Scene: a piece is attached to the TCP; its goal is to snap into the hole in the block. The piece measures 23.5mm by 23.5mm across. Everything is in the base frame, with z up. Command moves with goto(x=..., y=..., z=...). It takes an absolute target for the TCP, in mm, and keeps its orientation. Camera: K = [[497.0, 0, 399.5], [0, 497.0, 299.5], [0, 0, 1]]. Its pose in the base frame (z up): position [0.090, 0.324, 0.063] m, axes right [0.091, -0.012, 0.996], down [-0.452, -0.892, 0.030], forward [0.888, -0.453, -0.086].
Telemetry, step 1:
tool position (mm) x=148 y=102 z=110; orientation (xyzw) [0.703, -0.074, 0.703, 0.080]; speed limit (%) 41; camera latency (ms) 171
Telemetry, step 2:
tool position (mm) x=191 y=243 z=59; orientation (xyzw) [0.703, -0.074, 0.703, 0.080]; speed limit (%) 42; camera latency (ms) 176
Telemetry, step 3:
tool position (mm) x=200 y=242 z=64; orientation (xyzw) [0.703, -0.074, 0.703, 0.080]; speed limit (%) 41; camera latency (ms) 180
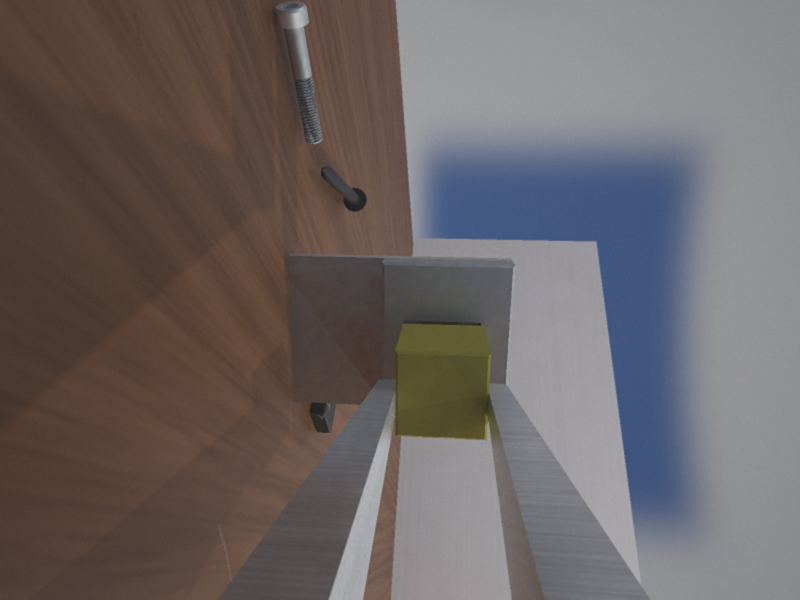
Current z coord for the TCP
64 mm
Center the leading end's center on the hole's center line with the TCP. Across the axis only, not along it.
goto(x=200, y=241, z=63)
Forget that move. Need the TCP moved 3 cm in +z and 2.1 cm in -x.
goto(x=179, y=242, z=94)
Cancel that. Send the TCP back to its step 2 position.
goto(x=191, y=243, z=59)
